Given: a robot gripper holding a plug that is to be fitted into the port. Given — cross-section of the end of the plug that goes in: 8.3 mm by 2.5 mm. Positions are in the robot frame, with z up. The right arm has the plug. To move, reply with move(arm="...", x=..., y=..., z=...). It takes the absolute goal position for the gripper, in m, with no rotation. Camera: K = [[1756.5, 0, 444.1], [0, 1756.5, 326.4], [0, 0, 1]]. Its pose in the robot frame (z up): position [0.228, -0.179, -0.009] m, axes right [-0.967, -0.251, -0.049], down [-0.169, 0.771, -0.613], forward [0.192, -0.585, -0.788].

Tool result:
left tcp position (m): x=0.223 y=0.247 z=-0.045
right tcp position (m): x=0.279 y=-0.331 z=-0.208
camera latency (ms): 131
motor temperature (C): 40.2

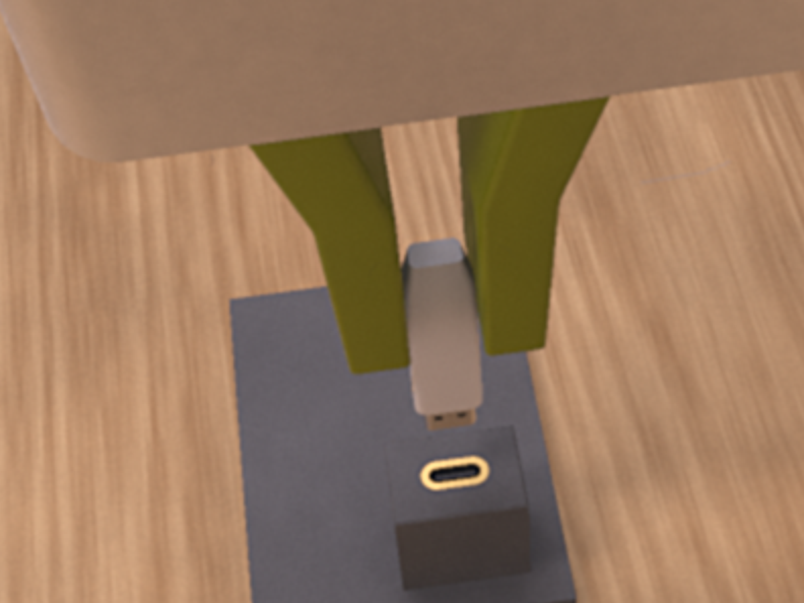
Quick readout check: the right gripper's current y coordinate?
-0.331
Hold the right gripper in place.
move(arm="right", x=0.279, y=-0.331, z=-0.208)
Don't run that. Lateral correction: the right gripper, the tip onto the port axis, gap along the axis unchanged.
move(arm="right", x=0.279, y=-0.331, z=-0.208)
